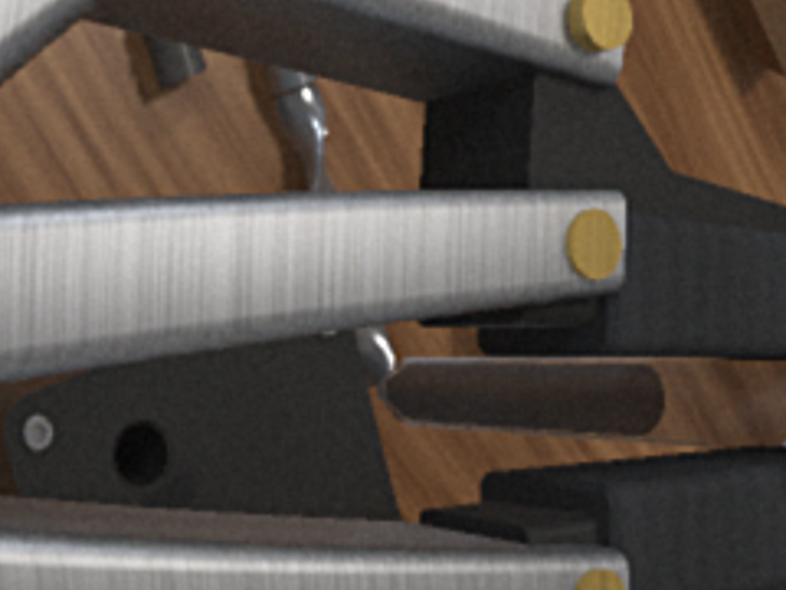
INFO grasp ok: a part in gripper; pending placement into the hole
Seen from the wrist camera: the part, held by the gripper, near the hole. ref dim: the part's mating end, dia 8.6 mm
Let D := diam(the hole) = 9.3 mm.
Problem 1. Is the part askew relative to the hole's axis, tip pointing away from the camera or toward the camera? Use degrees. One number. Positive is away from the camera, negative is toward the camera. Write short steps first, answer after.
Tip at (382, 390)
50 mm back along its center line: (639, 400)
If it were straight, that would be at (644, 430)
The difference has a component of 10.8 px toward the camera
At about 6.74 px/mm, that's 10.8 / 6.74 = 1.6 mm
Its back end leans asin(1.6 / 50) = 2° that way, so its tip points away from the camera
=> 2
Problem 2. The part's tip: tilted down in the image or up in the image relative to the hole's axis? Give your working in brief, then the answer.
Tip at (382, 390)
50 mm back along its center line: (639, 400)
If it were straight, that would be at (644, 430)
The difference has a component of 27.6 px up in the image
At about 9.79 px/mm, that's 27.6 / 9.79 = 2.8 mm
Its back end leans asin(2.8 / 50) = 3° that way, so its tip points down in the image
=> down
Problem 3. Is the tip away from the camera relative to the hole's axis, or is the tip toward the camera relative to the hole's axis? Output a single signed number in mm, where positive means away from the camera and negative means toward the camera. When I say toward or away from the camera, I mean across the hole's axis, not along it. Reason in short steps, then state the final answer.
Tip at (382, 390), hole at (143, 456)
Gap along the axis ≈ 40.1 mm
Pushed straight in, it lands at (255, 369)
Its miss has a component of 91.2 px away from the camera
Scale that way ≈ 5.52 px/mm
Offset = 91.2 / 5.52 = 16.5 mm
=> 16.5
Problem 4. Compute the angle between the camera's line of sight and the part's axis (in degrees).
32°
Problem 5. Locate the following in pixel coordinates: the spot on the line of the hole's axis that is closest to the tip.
(251, 498)
